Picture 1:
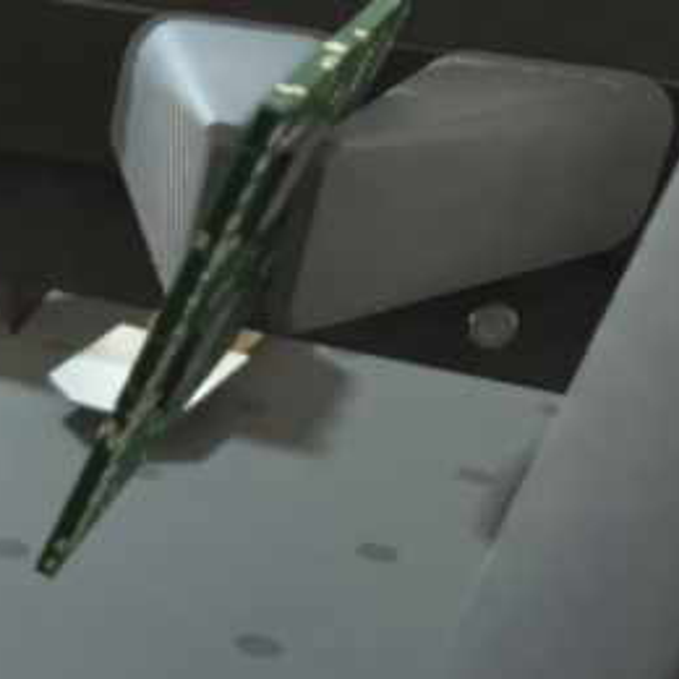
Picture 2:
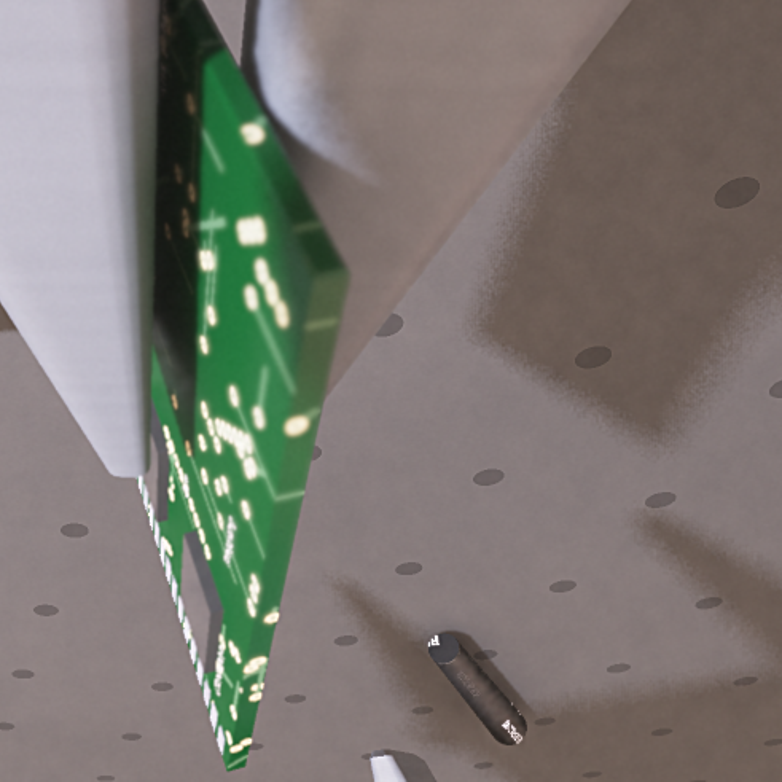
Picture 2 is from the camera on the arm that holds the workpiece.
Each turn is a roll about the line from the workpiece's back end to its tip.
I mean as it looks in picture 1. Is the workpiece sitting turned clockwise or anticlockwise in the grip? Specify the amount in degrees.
14 deg clockwise
